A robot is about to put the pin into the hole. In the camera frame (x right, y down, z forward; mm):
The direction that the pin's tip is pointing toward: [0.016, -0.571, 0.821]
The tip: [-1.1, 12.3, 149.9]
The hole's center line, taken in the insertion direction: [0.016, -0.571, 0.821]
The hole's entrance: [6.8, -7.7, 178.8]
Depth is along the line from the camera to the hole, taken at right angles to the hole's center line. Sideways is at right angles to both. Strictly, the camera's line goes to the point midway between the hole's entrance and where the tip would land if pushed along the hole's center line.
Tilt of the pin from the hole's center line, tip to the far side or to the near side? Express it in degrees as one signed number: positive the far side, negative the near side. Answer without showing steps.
0

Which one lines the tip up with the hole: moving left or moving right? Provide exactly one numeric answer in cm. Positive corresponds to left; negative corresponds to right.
-0.74

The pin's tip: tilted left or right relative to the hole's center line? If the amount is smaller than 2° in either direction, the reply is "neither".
neither
